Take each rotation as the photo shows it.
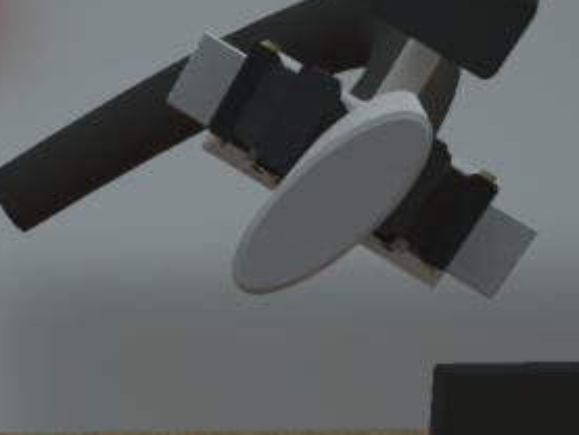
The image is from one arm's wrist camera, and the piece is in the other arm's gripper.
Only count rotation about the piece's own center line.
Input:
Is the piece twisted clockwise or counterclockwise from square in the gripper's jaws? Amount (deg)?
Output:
18° clockwise
